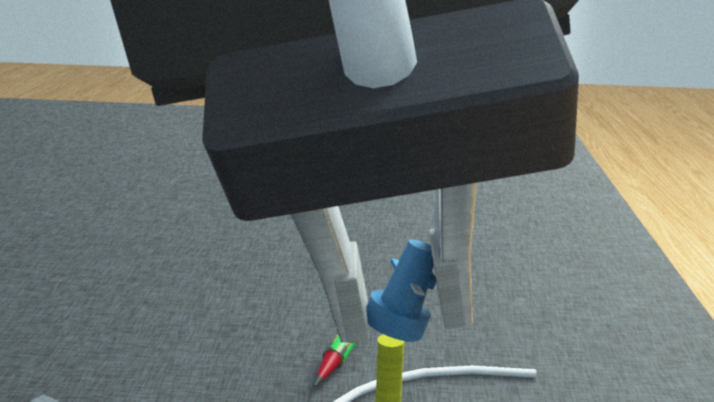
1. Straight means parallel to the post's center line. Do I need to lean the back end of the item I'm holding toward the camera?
Yes.
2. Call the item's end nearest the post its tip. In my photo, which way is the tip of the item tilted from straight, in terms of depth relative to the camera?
Toward the camera
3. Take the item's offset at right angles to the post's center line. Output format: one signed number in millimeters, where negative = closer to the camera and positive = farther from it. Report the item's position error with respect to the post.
-10.9
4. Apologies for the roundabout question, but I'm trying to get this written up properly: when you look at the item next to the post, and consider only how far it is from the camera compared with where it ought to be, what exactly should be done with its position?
Move it farther from the camera
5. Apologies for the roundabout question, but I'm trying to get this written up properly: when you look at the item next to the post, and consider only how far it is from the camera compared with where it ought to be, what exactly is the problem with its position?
It's too close to the camera
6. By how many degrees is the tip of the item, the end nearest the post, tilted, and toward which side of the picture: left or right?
17° to the left
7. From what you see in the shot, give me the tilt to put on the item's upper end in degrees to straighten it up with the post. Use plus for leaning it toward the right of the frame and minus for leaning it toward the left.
-17°
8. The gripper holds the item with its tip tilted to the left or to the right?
The tip is tilted to the left.
